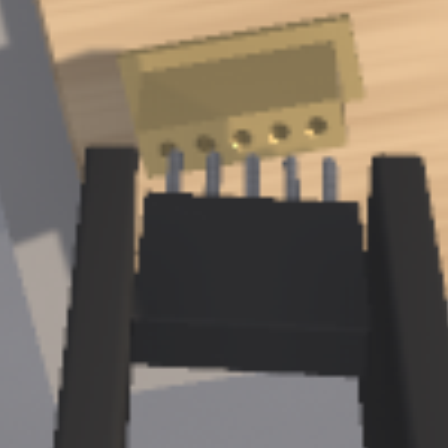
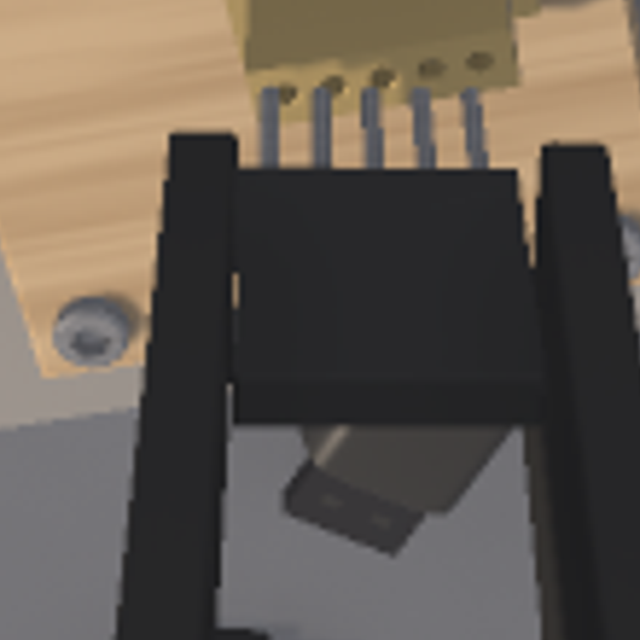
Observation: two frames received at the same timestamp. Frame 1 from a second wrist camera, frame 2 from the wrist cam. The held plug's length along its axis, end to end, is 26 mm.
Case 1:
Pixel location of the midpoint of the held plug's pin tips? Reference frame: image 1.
x=252, y=159
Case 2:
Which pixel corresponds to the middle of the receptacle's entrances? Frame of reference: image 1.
x=242, y=139
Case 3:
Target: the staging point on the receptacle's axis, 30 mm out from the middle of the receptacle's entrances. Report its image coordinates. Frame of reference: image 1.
x=243, y=378
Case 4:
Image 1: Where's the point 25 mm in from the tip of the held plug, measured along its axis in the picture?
x=248, y=343
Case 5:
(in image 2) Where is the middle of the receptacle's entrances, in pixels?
x=383, y=79
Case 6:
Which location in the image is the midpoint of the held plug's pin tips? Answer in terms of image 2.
x=370, y=94
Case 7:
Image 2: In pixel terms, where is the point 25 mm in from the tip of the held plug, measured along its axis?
x=388, y=395
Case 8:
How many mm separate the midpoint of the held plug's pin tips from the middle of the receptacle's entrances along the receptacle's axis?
2.2 mm
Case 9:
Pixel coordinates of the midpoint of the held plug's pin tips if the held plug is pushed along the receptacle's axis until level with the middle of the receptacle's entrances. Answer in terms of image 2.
x=369, y=72
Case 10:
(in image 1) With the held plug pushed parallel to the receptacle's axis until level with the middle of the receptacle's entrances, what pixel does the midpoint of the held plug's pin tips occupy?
x=252, y=145
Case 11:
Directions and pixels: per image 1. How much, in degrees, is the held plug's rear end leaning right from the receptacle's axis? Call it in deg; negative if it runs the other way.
-1
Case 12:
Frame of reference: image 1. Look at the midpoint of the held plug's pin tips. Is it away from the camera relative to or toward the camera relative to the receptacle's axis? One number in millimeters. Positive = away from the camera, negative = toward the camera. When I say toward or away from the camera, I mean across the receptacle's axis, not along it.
+0.6
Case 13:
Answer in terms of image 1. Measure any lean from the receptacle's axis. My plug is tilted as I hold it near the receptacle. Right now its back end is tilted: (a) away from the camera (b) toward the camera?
b
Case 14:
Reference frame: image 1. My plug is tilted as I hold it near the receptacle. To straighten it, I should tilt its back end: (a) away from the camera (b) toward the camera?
a
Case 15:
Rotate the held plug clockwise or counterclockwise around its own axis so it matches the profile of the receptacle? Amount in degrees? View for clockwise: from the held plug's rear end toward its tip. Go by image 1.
Counterclockwise, 13°
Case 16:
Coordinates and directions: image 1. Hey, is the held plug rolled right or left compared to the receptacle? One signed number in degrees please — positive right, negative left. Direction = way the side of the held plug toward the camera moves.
+13
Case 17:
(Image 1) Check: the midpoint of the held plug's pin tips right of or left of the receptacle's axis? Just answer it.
Right
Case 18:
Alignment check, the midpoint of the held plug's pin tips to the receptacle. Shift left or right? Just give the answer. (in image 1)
Left
